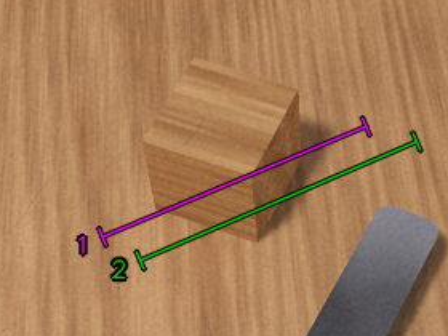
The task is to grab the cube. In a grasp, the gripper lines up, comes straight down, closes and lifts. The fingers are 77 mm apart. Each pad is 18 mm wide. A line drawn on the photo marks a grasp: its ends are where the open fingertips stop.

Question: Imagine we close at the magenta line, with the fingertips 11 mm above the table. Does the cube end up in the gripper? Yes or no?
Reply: Yes
